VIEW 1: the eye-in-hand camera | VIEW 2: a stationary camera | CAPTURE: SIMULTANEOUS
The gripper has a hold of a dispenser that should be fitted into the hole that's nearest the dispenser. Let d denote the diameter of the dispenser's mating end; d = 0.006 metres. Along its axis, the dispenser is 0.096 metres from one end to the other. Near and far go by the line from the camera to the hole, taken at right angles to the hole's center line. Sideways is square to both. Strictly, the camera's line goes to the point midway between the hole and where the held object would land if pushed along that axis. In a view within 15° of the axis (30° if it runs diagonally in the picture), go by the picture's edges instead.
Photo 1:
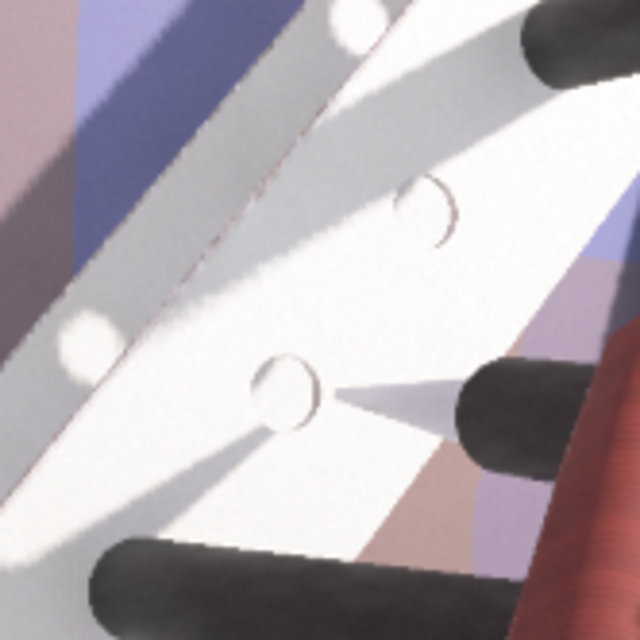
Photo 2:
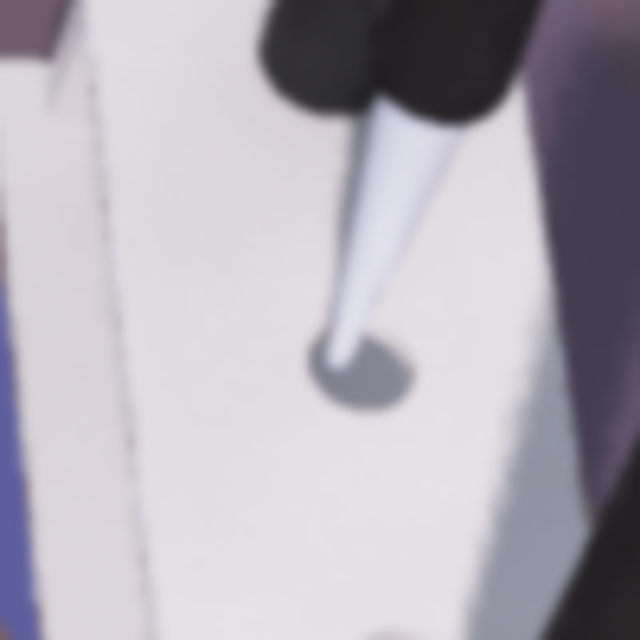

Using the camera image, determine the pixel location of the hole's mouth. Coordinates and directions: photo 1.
(286, 392)

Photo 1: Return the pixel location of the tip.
(339, 394)

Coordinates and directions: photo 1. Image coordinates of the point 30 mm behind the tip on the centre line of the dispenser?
(509, 415)

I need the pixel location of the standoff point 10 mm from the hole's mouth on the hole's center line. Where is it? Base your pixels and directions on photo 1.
(339, 391)

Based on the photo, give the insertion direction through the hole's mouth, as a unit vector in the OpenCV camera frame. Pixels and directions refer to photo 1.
[-0.60, -0.03, 0.80]

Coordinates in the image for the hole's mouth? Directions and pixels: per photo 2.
(360, 365)

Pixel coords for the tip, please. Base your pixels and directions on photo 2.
(338, 358)

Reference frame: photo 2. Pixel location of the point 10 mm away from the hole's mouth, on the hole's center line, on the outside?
(396, 281)

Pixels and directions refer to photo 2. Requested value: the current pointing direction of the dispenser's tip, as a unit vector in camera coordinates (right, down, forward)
[-0.05, 0.67, 0.74]

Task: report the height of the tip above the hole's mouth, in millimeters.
3.9 mm

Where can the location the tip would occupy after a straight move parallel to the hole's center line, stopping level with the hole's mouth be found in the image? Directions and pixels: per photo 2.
(324, 390)

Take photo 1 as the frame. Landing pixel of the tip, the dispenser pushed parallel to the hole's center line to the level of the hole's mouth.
(318, 395)

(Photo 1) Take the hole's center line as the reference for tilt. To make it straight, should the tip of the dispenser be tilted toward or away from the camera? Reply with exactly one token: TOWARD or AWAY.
TOWARD

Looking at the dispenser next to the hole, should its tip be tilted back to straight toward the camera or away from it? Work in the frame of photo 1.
Its tip should be tilted back toward the camera.

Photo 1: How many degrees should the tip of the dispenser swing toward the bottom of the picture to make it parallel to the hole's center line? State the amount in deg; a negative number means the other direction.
3
